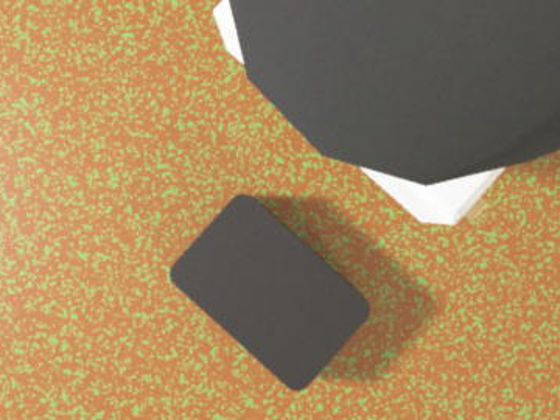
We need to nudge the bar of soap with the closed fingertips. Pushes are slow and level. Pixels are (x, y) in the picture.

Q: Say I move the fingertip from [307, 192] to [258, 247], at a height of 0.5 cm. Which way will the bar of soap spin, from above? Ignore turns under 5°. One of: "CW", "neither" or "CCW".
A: CCW
